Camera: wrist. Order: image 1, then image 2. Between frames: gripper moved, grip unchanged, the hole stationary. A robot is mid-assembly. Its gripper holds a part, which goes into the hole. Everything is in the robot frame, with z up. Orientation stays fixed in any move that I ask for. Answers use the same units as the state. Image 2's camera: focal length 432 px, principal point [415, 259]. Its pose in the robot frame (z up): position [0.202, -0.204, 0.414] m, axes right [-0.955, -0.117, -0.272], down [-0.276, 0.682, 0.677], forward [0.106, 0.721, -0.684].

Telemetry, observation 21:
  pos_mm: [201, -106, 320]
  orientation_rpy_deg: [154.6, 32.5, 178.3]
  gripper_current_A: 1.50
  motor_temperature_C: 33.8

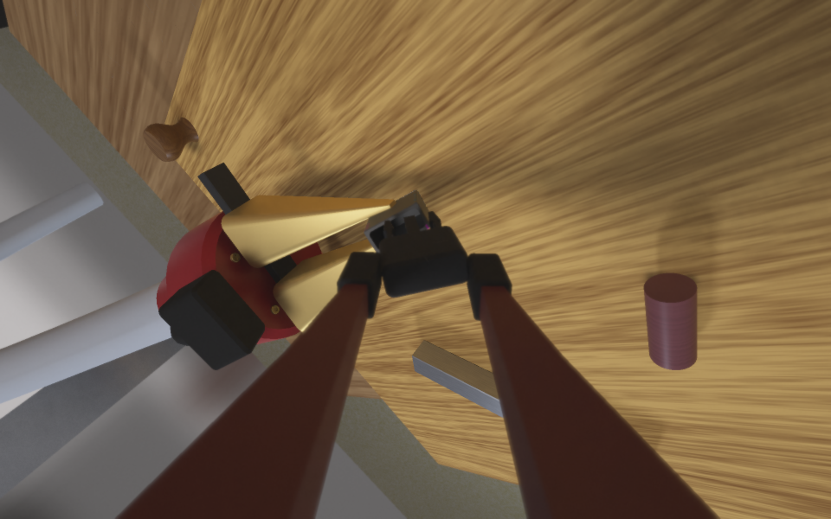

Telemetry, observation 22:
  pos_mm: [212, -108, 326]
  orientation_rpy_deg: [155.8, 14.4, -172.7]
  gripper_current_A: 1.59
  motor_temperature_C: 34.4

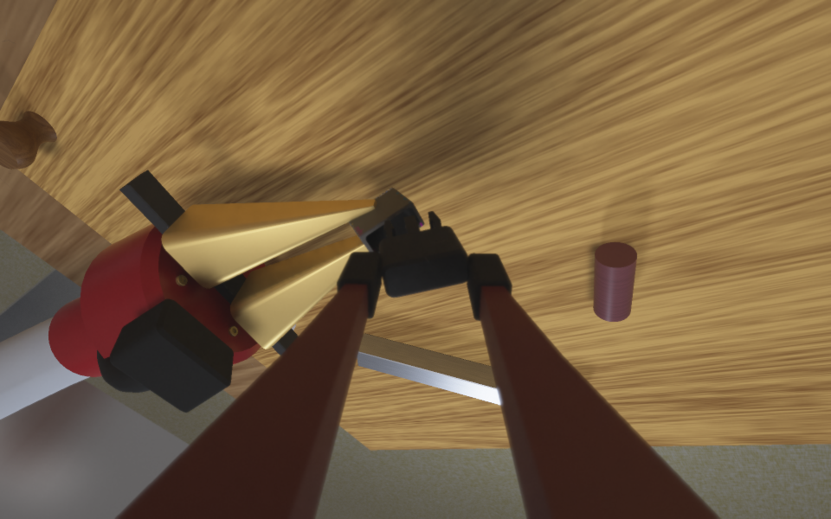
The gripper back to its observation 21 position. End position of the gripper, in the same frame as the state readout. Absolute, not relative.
[201, -106, 320]
